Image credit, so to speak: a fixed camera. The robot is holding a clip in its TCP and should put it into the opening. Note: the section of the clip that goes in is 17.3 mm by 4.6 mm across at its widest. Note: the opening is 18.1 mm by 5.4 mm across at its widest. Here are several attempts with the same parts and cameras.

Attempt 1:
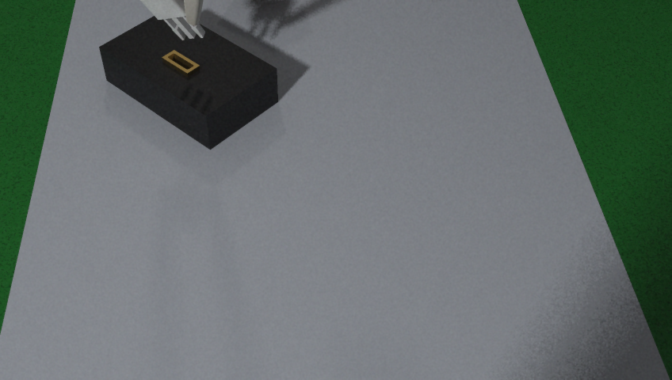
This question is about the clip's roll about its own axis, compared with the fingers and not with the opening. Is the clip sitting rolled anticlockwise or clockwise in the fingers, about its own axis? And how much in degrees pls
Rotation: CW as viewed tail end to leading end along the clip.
16° anticlockwise
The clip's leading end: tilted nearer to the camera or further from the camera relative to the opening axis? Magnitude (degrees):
5° further
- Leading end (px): (193, 35)
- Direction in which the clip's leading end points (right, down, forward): [0.43, 0.49, 0.75]

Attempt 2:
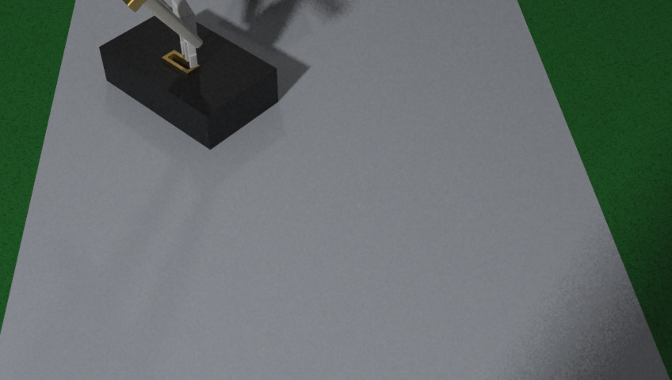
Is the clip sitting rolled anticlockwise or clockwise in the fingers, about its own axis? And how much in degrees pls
7° clockwise
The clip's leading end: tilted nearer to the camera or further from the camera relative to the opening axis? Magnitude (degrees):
0°
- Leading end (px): (189, 59)
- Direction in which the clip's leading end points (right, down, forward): [-0.01, 0.69, 0.72]
